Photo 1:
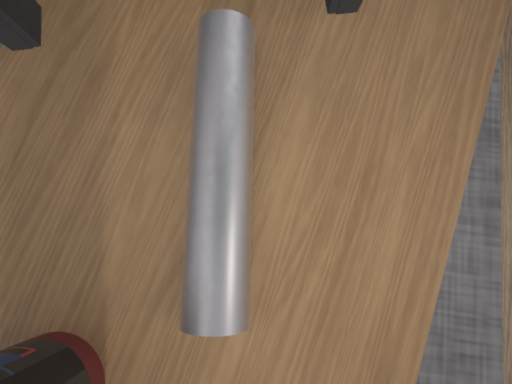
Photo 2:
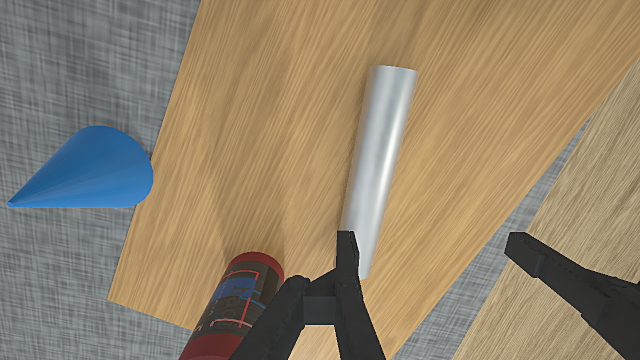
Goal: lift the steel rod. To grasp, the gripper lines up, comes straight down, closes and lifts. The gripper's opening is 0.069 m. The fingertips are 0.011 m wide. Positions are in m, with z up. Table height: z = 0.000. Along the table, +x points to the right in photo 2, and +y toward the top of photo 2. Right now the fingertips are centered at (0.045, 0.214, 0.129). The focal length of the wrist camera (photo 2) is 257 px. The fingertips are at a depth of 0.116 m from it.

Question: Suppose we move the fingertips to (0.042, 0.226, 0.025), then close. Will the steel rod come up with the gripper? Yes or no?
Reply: No

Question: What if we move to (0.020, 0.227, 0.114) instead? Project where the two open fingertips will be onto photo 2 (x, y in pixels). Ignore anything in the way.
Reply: (298, 202) and (439, 203)

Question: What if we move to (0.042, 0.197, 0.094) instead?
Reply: (340, 233) and (454, 234)

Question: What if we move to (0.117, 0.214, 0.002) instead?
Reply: (414, 166) and (489, 167)

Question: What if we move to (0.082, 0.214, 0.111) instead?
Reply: (419, 222) and (551, 223)

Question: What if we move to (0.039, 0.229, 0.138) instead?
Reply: (343, 220) and (516, 221)

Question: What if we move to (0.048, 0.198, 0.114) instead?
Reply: (354, 253) and (485, 253)

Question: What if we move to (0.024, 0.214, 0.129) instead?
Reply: (307, 241) and (460, 242)

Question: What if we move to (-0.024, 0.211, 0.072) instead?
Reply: (238, 199) and (342, 200)
